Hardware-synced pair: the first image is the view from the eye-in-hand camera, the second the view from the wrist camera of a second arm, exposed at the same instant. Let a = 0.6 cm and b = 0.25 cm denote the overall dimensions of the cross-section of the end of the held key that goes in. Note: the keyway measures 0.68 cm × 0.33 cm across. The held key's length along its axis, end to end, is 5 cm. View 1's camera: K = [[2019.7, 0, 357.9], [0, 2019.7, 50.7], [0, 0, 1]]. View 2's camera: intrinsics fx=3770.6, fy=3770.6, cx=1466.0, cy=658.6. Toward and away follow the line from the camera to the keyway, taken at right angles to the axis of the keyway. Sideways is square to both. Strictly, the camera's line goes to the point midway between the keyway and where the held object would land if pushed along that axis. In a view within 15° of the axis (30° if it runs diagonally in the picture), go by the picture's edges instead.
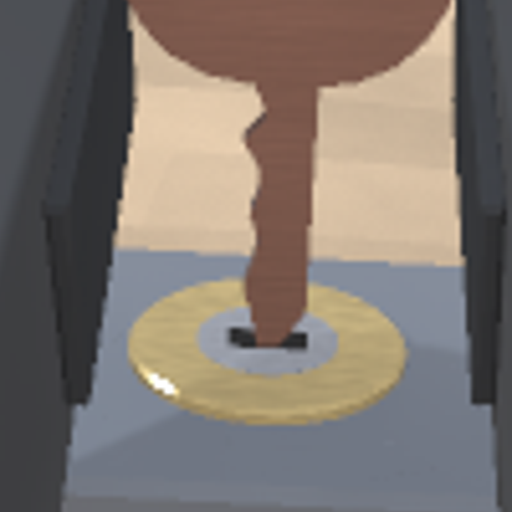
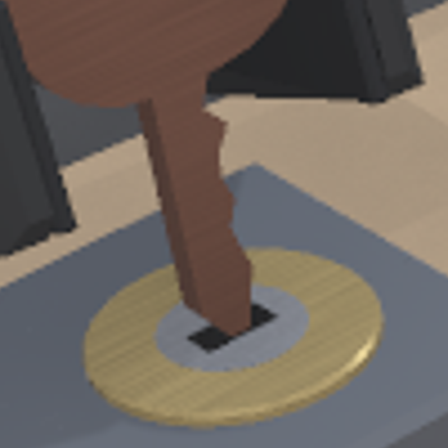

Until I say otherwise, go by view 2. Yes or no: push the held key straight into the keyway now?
Yes. It's lined up and straight, so guide it straight in.

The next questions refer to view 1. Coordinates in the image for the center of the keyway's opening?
(268, 339)

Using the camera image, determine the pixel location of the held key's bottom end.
(268, 337)

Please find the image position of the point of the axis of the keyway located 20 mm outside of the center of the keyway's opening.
(279, 120)

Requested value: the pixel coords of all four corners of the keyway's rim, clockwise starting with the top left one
(228, 328), (308, 332), (307, 351), (226, 346)

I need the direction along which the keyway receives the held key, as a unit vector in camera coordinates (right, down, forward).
[-0.06, 0.94, 0.35]

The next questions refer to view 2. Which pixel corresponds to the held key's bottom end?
(231, 326)

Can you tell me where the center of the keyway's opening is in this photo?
(232, 327)

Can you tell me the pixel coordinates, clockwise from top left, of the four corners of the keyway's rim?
(184, 338), (254, 301), (279, 317), (209, 353)

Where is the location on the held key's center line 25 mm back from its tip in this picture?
(170, 58)

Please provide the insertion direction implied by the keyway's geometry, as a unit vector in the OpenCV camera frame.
[-0.03, 0.76, 0.65]

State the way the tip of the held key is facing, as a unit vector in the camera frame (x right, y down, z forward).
[-0.03, 0.76, 0.65]

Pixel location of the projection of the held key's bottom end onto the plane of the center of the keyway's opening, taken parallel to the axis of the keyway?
(232, 327)

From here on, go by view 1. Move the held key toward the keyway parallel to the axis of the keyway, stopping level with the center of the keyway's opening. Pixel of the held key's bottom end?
(268, 339)
